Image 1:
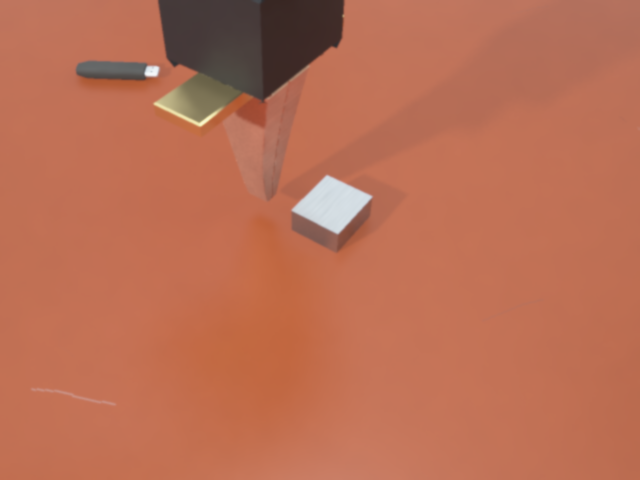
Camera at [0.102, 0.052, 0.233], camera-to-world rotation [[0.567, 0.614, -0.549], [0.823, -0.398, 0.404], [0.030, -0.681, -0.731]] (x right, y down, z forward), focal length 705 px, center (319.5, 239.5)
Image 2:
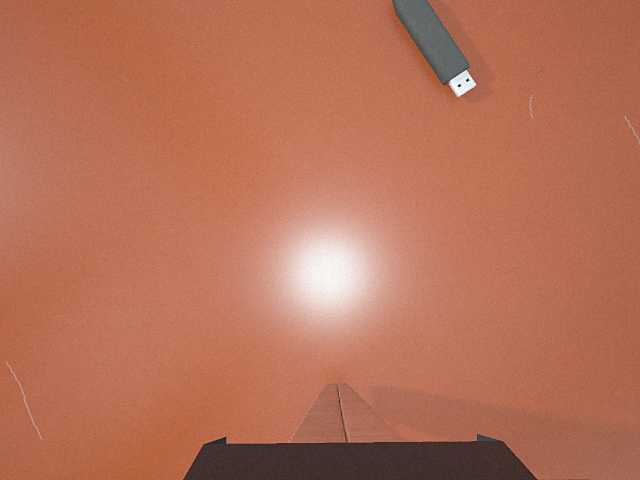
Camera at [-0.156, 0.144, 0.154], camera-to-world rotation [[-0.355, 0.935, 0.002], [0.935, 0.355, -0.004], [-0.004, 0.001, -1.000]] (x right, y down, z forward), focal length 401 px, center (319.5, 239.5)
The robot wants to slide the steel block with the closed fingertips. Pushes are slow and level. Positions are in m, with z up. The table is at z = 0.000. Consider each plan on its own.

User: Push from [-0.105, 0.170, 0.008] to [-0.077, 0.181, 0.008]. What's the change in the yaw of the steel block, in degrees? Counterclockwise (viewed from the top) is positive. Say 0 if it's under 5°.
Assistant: 34

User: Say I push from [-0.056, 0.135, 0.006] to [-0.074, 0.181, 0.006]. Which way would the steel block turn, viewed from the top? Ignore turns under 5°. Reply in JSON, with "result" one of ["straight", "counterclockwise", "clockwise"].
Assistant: {"result": "straight"}

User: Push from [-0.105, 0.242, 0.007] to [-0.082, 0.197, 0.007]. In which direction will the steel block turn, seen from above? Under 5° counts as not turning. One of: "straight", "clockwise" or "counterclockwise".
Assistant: straight

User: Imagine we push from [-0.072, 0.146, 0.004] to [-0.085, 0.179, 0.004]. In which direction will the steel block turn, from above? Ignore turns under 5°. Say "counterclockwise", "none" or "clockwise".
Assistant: clockwise
